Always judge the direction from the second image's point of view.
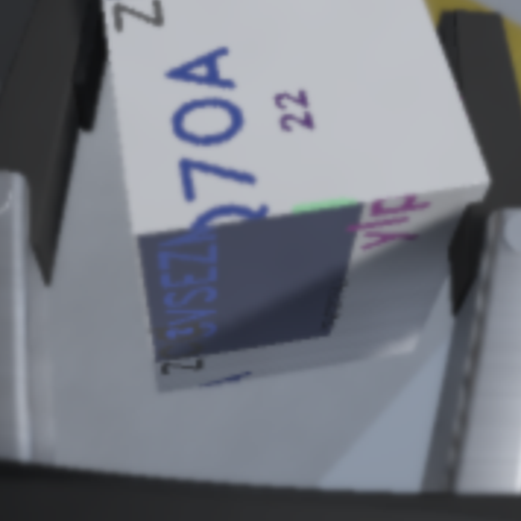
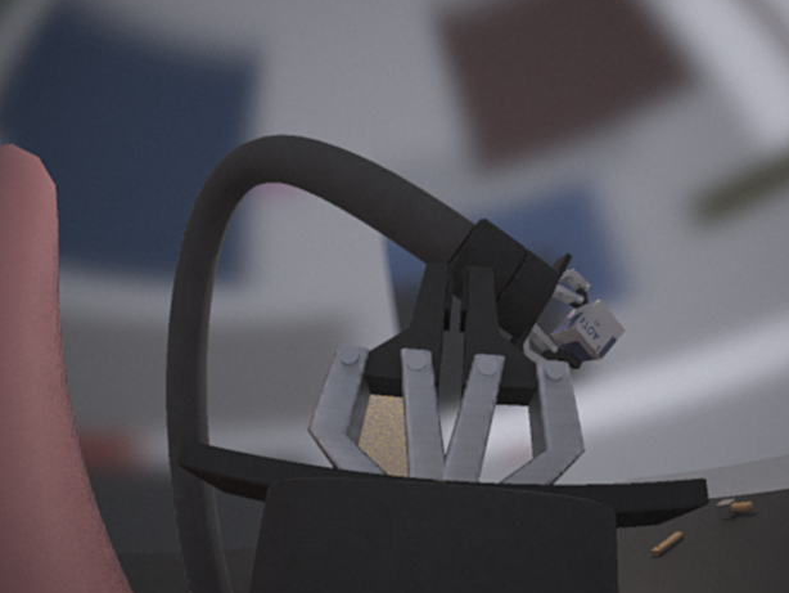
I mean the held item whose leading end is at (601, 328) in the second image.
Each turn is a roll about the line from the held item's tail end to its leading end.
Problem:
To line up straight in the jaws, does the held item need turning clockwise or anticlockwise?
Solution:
Anticlockwise

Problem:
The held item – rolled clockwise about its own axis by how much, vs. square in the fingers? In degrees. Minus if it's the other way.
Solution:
14
